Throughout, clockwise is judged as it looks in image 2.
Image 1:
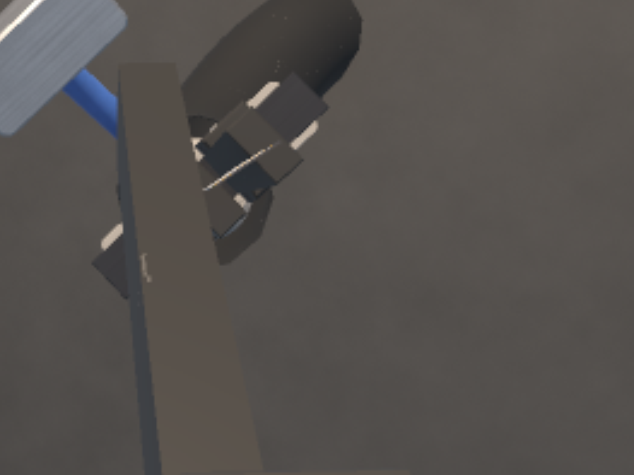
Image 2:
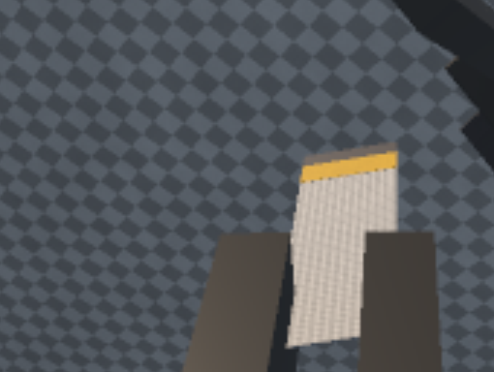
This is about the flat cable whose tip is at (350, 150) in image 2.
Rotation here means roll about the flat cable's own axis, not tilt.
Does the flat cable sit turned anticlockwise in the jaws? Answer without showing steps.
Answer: yes
